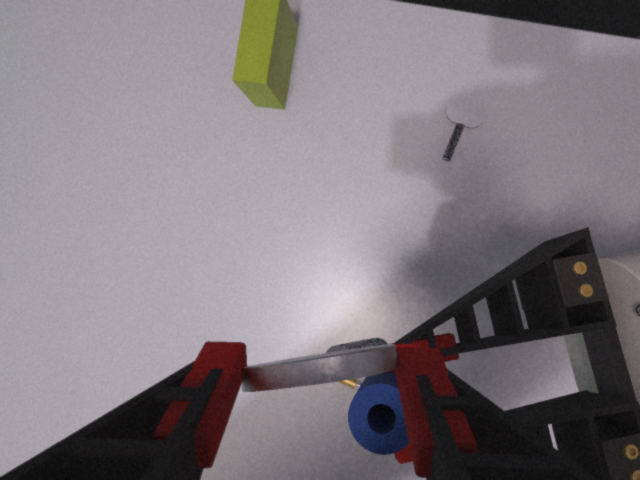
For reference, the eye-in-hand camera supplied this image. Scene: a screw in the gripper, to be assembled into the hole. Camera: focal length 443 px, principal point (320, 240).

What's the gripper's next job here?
Swing the screw's rear end 13 degrees right, pivoting on its leading end. Move the screw 0.6 mm right and 20.4 mm down in the image. Then slide it straight in.

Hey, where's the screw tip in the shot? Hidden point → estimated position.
(378, 350)

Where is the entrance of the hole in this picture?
(381, 418)

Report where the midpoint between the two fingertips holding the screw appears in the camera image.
(320, 357)

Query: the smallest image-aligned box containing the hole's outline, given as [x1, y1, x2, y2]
[367, 403, 396, 434]

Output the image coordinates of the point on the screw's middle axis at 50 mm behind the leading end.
(308, 369)

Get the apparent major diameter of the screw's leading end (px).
26 px

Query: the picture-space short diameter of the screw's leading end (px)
23 px

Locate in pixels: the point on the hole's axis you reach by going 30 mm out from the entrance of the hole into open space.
(375, 449)

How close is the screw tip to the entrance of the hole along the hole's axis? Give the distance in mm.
Hard to tell when looking along the axis: roughly 0 to 7 mm. A look from the side would help.

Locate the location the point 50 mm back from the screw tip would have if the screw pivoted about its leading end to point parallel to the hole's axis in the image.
(363, 374)

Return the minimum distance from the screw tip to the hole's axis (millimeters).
20.4 mm
